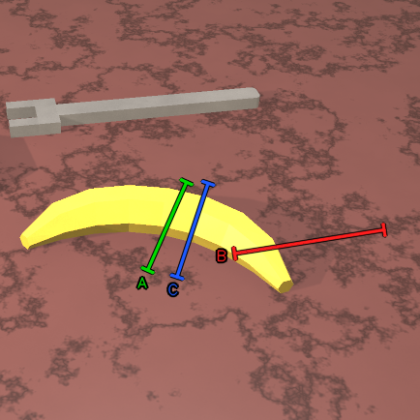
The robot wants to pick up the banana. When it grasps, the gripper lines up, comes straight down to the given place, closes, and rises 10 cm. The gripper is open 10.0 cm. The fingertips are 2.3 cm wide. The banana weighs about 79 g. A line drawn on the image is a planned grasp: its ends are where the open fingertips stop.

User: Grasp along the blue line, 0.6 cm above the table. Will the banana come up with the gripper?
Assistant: Yes
